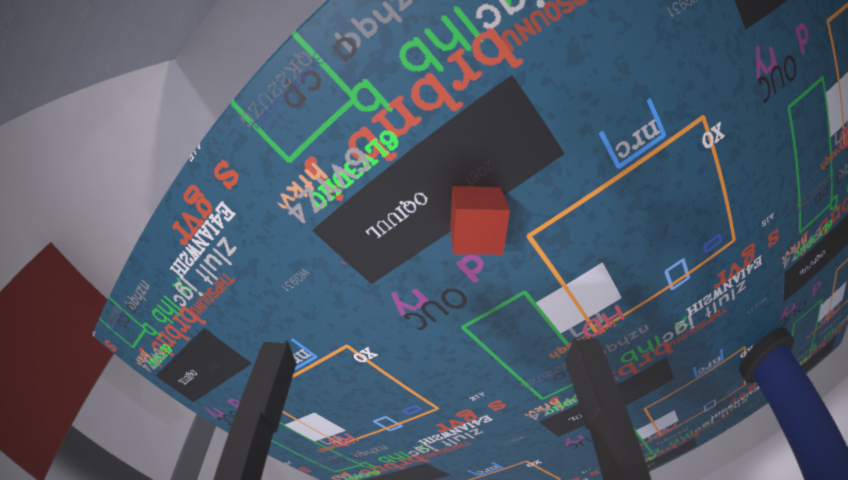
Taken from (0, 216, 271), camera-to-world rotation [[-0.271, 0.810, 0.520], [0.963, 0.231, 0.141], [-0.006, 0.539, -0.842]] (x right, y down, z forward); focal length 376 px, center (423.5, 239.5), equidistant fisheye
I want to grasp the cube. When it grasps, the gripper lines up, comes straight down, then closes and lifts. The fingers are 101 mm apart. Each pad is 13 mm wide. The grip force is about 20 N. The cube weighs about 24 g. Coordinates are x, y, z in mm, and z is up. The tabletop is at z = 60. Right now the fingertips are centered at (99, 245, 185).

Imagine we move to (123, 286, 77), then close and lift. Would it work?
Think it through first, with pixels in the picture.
Open fingertips: (400, 258) and (556, 256)
Their height above the table: 17 mm
Way in: clear.
Between the pads: nothing. They close 4 mm to the side of it.
Answer: No
